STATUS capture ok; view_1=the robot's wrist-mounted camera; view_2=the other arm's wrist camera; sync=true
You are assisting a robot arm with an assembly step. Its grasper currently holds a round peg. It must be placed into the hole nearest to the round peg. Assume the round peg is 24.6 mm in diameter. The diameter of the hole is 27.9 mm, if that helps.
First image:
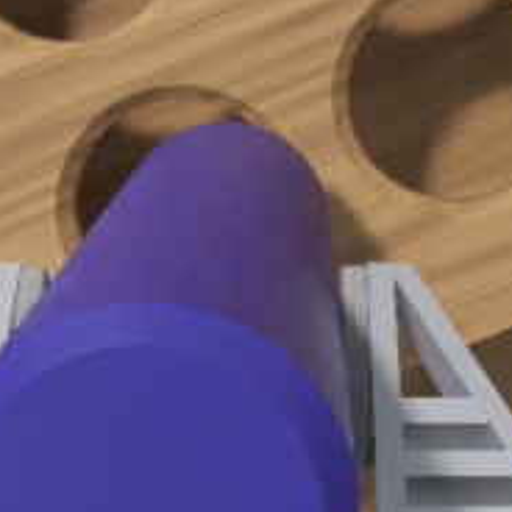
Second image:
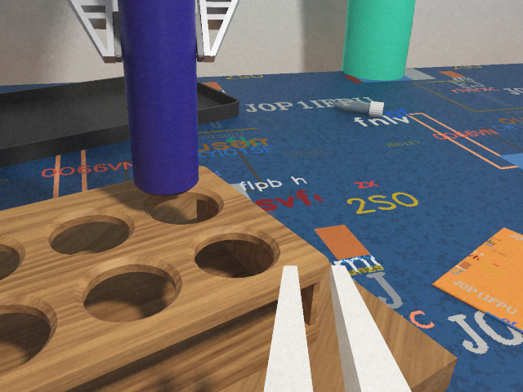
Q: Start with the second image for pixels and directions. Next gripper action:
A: Shift the round peg 6.2 mm to the right. Then guide it straight in.
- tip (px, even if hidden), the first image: [226, 221]
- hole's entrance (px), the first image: [181, 210]
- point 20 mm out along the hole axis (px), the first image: [165, 242]
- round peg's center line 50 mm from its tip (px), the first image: [194, 334]
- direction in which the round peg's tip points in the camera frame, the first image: [0.00, -0.11, 0.99]
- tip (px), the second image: [166, 183]
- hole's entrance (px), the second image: [183, 203]
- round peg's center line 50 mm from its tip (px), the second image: [159, 52]
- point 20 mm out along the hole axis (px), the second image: [182, 157]
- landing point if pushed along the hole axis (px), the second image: [168, 205]
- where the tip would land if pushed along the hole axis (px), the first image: [230, 206]
